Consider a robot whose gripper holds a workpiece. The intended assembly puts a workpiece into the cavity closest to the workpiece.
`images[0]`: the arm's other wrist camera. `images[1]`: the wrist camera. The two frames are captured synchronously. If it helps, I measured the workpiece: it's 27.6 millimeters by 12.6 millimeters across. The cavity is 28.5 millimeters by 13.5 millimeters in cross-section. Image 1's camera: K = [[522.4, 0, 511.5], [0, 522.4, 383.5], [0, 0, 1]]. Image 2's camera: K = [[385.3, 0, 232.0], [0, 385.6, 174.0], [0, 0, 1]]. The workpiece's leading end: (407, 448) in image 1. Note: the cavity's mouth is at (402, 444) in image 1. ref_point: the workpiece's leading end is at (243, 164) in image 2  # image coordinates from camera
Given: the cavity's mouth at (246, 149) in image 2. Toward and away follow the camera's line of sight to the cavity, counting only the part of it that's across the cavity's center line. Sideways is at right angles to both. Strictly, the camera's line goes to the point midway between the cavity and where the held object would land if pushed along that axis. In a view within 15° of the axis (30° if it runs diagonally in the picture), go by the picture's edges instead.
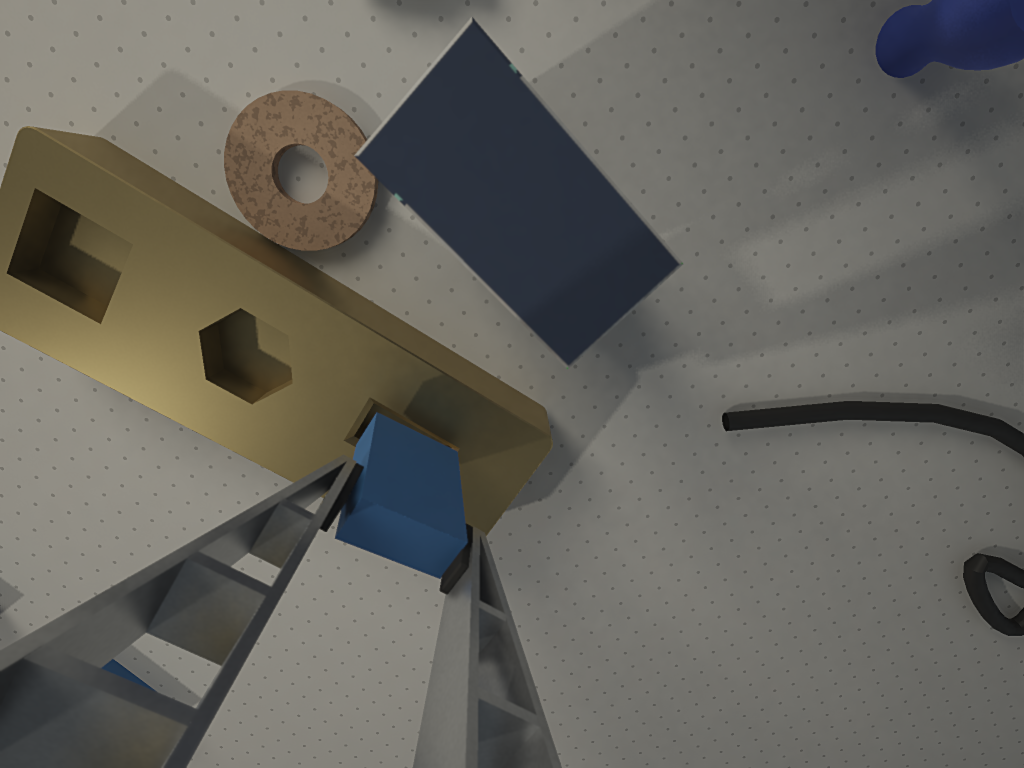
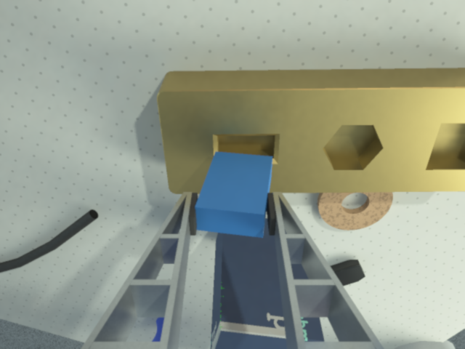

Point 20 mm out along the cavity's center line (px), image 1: (388, 475)
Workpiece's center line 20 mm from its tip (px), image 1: (405, 486)
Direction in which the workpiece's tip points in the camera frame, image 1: [-0.15, -0.40, 0.90]
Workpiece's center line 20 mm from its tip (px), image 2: (237, 189)
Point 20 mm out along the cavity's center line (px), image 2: (247, 172)
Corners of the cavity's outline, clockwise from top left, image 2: (217, 137), (275, 137), (274, 160), (217, 161)
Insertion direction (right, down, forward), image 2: [0.00, -0.58, 0.82]
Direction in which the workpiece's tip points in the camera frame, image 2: [0.16, -0.58, 0.80]
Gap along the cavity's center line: 7.7 mm
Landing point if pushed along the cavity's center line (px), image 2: (243, 156)
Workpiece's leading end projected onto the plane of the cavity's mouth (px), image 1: (412, 437)

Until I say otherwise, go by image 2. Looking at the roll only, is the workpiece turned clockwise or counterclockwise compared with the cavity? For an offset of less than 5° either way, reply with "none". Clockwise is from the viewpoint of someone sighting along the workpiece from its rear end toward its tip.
none

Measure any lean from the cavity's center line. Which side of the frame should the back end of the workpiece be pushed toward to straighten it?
Right

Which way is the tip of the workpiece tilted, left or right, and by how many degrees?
Right, 9.3 degrees

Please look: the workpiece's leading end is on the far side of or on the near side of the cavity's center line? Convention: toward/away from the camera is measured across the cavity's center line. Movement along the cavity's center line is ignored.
Far side

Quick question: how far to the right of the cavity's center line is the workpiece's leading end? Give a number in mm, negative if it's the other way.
-1.6

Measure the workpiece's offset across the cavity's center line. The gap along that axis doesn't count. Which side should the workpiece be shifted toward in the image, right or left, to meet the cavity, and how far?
Right, 1.6 mm
